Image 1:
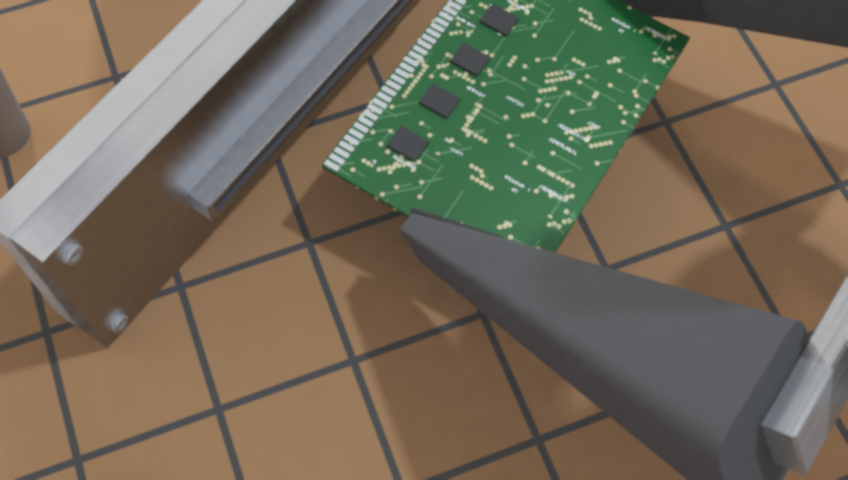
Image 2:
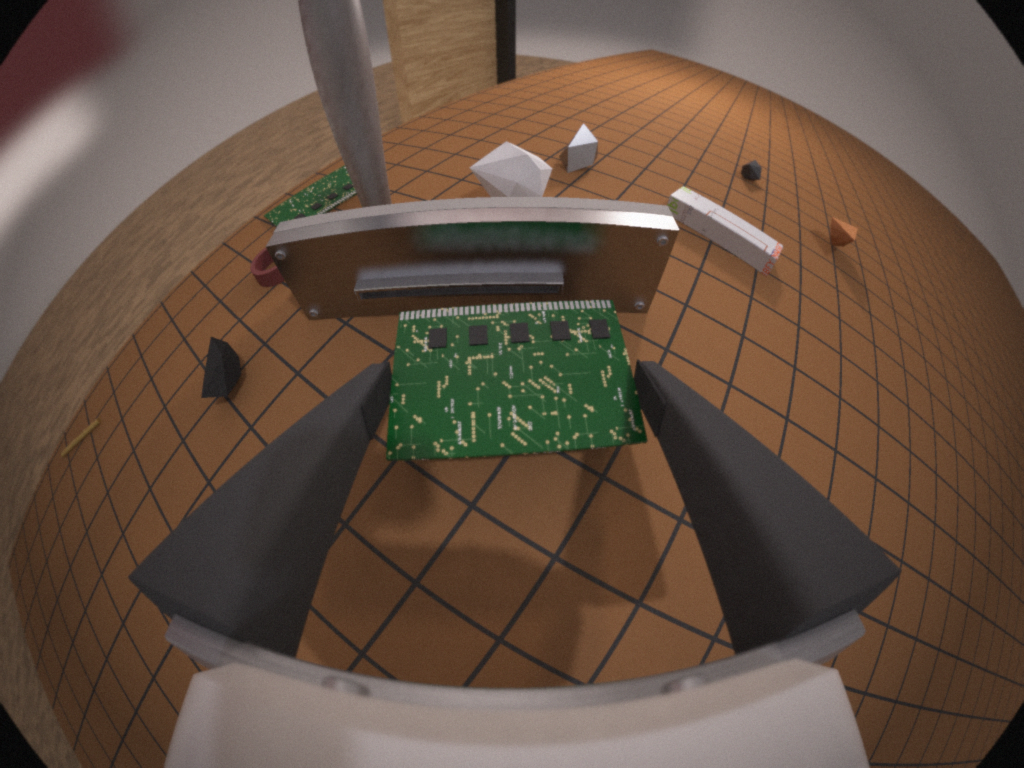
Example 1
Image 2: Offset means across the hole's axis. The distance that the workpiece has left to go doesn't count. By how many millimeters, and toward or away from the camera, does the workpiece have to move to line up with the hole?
6.4 mm away from the camera.
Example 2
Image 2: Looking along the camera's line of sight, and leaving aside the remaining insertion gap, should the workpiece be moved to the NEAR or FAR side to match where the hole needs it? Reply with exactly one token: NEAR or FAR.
FAR
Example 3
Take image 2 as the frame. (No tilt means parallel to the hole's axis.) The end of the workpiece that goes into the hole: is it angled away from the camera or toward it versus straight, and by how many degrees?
Toward the camera, 2°
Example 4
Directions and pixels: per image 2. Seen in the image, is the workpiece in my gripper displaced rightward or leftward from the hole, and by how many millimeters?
Rightward, 19.7 mm
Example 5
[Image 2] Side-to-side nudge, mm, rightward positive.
-19.7 mm
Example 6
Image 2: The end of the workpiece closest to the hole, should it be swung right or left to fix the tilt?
It should be swung right.
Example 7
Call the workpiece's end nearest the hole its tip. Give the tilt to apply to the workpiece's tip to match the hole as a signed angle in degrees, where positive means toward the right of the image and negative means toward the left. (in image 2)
+4°
